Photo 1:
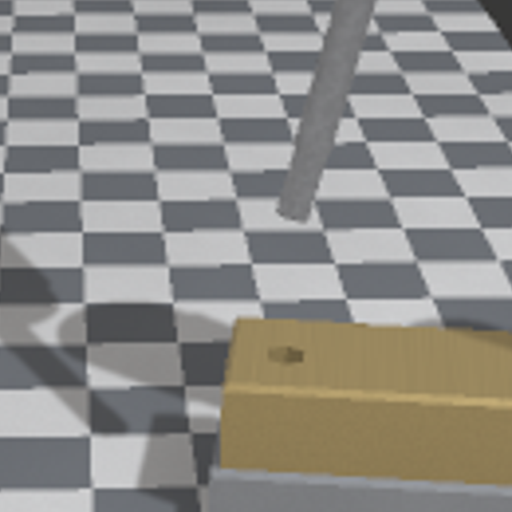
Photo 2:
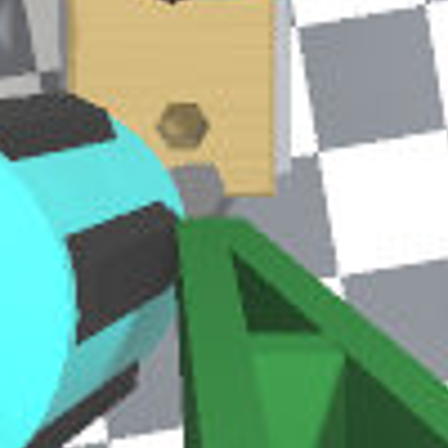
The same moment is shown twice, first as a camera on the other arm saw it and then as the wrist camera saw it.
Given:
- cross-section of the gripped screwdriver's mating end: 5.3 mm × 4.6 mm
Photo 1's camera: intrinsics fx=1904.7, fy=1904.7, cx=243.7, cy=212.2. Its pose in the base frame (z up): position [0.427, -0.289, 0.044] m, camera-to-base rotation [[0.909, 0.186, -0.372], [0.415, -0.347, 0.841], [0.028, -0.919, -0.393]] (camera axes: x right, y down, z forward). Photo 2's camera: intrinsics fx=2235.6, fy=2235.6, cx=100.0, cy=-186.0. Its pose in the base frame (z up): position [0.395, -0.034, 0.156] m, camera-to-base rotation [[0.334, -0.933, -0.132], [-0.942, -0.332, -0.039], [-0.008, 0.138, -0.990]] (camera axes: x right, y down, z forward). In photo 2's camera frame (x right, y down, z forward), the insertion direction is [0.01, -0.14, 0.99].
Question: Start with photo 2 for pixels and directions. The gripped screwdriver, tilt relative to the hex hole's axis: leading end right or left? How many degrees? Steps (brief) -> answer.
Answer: Leading end at (200, 187)
50 mm back along its center line: (96, 227)
If it were straight, that would be at (224, 382)
The difference has a component of 110.0 px left
At about 12.86 px/mm, that's 110.0 / 12.86 = 8.6 mm
Its rear end leans asin(8.6 / 50) = 10° that way, so its leading end points right
Answer: Right, 10°
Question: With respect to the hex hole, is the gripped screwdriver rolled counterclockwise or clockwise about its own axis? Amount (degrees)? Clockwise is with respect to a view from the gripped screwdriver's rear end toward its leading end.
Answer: Clockwise, 1°
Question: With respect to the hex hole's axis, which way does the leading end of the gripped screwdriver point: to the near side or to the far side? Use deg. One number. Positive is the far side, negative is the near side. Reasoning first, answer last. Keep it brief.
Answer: Leading end at (200, 187)
50 mm back along its center line: (96, 227)
If it were straight, that would be at (224, 382)
The difference has a component of 156.4 px to the near side
At about 12.36 px/mm, that's 156.4 / 12.36 = 12.7 mm
Its rear end leans asin(12.7 / 50) = 15° that way, so its leading end points to the far side
Answer: 15
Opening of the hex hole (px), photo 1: (285, 355)
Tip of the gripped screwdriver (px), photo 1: (291, 217)
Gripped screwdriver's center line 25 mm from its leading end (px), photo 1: (342, 44)
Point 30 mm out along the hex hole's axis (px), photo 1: (293, 161)
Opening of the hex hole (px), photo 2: (182, 126)
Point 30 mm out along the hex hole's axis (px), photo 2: (191, 212)
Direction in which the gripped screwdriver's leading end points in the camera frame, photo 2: [0.21, 0.10, 0.97]
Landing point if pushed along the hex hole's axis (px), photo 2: (193, 125)
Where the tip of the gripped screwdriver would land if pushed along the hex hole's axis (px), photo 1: (285, 359)
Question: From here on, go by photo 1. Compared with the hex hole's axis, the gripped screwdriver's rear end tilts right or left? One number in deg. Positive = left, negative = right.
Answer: -14
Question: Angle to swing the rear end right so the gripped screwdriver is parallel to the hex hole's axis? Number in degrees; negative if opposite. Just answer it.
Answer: -14
